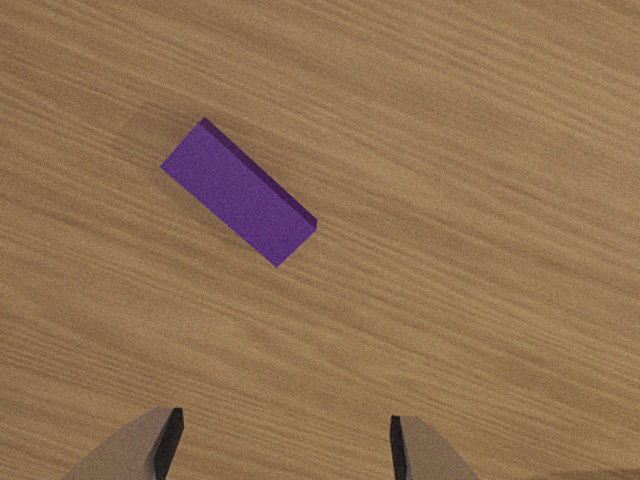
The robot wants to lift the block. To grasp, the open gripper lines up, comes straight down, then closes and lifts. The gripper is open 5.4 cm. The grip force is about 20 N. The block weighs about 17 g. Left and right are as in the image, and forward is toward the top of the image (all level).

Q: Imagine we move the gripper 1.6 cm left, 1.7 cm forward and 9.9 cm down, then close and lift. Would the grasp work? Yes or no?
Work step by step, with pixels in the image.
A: Open fingertips: [202, 222] and [331, 226]
Their height above the table: 0.6 cm
Way in: clear.
The fingers overlap it by 0.6 cm from their tips.
Width at the pads: 3.8 cm
Once gripped, the pads press on it about 10° from head-on.
Weight: about 17 g
Center of mass: [241, 194], 1.8 cm horizontally from the middle of where it's gripped
The pads can hold that.
Answer: Yes

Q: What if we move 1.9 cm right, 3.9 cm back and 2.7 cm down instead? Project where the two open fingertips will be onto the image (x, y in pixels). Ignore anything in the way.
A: [271, 455] and [432, 461]

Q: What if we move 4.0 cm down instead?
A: [216, 335] and [379, 340]

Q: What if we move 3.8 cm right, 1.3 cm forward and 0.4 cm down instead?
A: [329, 367] and [539, 374]

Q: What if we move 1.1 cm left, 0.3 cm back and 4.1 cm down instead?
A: [184, 339] and [345, 344]

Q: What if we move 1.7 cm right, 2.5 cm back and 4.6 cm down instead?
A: [272, 386] and [423, 391]
